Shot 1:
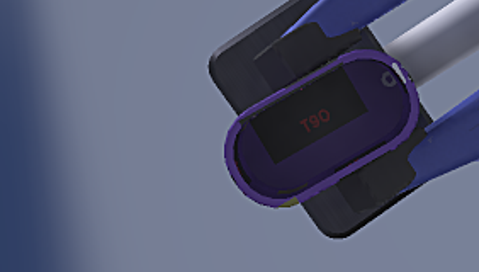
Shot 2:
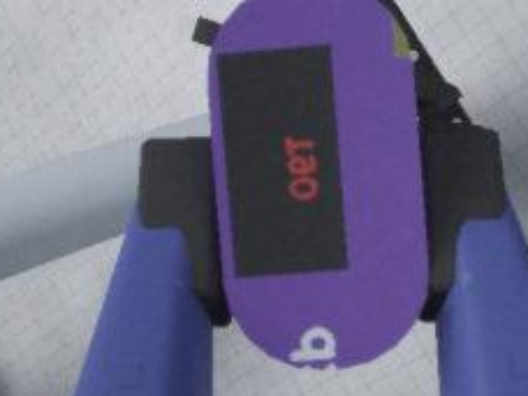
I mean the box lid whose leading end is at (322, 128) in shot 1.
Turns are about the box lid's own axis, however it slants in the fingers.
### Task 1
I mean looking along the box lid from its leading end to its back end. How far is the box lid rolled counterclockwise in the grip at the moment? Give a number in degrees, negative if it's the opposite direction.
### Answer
-3
